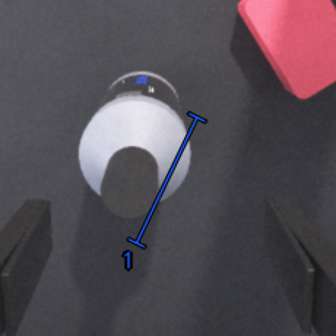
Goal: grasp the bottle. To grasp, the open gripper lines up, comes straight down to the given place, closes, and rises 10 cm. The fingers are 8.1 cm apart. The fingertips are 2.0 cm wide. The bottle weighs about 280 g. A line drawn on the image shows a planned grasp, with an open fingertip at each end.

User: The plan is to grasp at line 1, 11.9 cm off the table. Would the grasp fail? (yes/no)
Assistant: yes
